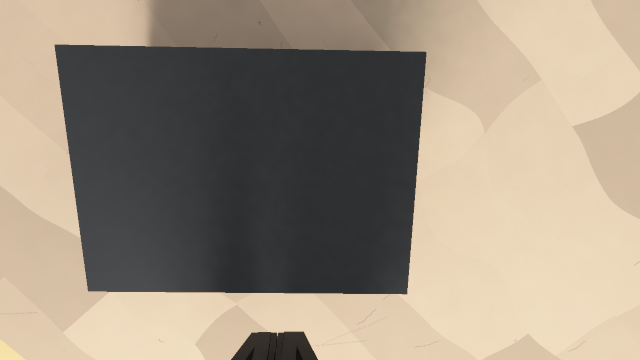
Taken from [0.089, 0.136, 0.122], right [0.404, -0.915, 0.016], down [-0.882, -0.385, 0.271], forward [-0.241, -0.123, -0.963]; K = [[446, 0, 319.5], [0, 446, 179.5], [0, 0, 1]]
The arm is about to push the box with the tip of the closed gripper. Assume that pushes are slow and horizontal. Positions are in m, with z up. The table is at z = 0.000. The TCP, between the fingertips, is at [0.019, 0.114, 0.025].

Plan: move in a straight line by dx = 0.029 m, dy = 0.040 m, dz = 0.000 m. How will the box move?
It slides, and turns clockwise by about 25° (seen from above).
